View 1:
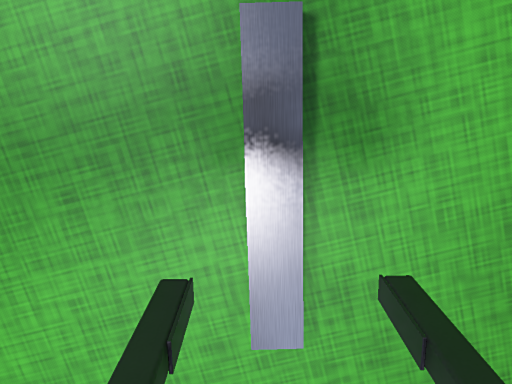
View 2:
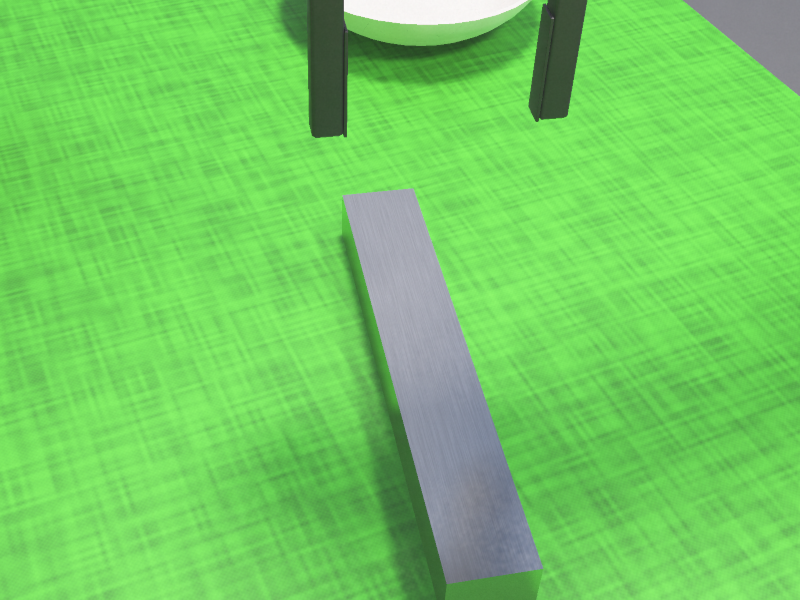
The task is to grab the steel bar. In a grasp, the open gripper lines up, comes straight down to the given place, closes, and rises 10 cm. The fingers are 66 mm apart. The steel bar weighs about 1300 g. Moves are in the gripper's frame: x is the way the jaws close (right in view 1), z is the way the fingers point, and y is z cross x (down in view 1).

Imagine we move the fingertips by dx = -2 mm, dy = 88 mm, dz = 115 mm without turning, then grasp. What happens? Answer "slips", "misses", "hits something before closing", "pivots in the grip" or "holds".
pivots in the grip

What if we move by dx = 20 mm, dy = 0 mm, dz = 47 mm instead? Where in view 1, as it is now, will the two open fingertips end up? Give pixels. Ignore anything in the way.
(250, 243) and (391, 241)

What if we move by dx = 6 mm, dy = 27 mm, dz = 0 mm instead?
(212, 355) and (389, 352)

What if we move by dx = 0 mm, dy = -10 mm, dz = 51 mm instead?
(208, 222) and (348, 219)

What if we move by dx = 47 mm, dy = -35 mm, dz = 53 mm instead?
(306, 166) and (449, 163)
